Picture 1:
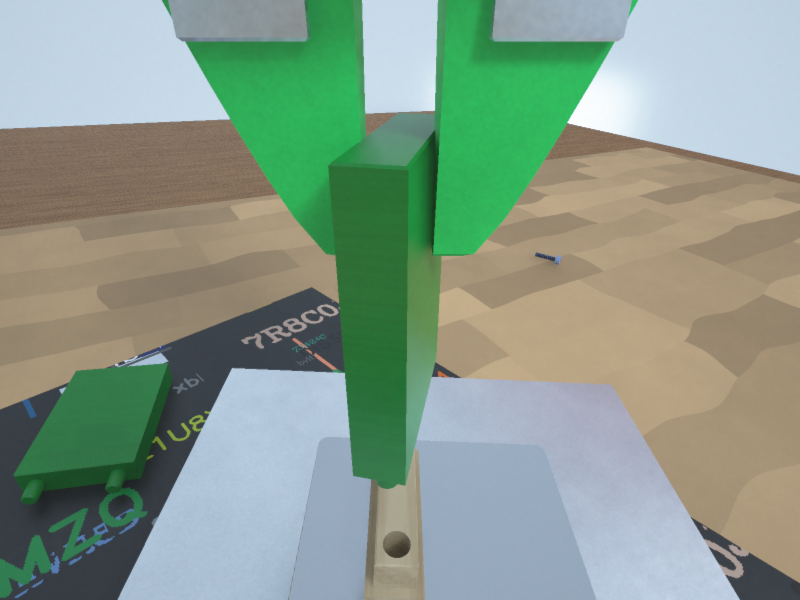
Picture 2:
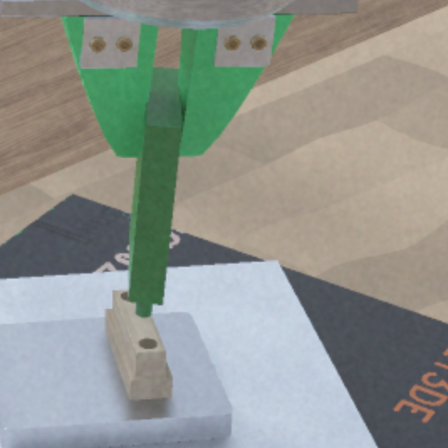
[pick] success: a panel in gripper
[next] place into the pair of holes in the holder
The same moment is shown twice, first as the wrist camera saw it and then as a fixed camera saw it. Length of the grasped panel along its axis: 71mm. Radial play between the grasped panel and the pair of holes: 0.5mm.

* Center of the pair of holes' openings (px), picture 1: (397, 489)
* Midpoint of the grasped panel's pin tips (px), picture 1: (401, 432)
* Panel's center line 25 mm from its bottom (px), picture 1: (401, 351)
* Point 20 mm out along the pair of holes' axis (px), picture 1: (401, 433)
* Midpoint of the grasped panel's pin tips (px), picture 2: (143, 290)
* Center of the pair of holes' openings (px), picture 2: (138, 319)
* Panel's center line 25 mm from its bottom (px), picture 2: (150, 224)
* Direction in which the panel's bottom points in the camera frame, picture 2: [-0.02, 0.91, 0.42]
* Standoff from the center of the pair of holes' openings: 14.6 mm
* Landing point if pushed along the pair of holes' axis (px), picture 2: (141, 328)
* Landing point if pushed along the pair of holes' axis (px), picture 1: (397, 471)

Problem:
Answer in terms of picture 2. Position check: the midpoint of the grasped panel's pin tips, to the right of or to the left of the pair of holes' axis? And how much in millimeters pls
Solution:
1.1 mm right

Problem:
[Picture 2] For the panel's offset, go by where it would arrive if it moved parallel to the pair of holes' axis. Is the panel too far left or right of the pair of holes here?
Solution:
right

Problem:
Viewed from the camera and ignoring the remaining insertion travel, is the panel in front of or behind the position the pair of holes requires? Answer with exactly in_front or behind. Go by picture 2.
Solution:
in_front

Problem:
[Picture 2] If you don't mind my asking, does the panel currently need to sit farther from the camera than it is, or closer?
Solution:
farther

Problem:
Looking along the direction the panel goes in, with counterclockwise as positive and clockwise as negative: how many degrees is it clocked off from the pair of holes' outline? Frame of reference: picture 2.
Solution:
-12°

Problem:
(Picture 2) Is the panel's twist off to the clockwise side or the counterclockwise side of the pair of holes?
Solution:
clockwise

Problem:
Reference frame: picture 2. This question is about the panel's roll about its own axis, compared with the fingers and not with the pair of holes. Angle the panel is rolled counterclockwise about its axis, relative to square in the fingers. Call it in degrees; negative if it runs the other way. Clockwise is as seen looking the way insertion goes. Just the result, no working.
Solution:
-12

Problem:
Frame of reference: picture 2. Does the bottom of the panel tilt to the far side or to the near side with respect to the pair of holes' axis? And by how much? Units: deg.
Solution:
1° to the near side

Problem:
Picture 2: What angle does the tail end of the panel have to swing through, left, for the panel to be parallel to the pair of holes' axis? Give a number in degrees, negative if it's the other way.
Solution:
3
